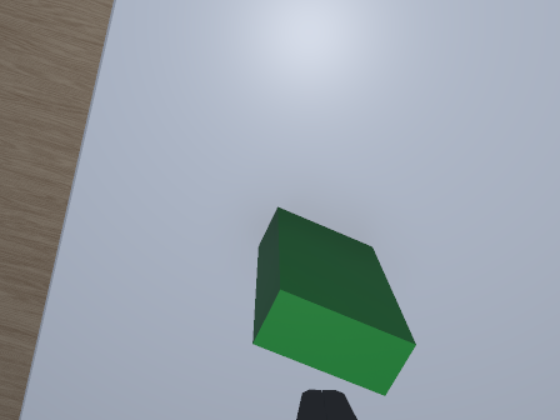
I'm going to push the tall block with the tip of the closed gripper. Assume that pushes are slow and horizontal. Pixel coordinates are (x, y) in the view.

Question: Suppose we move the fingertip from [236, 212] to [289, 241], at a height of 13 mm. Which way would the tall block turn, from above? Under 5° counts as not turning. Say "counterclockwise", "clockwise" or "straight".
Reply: straight

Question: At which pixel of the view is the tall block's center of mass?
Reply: [323, 286]

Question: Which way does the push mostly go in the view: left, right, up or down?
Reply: right
